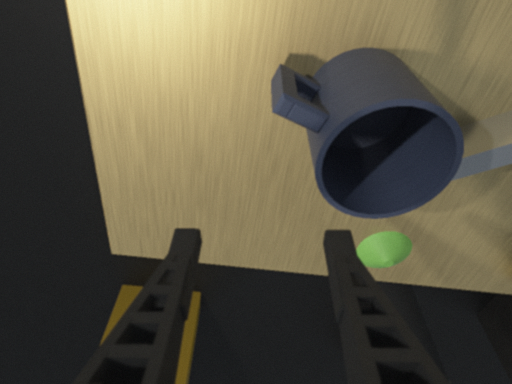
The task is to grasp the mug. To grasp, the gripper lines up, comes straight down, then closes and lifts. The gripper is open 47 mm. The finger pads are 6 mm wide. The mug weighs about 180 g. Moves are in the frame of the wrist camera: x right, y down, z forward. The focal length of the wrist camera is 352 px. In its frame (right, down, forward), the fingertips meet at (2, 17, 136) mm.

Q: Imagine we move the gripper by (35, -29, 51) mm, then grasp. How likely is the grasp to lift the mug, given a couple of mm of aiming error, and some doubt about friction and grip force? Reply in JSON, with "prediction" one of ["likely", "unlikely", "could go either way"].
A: {"prediction": "could go either way"}

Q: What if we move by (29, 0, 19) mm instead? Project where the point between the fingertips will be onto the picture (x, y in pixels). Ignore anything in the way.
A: (327, 230)

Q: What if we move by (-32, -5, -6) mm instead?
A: (176, 223)
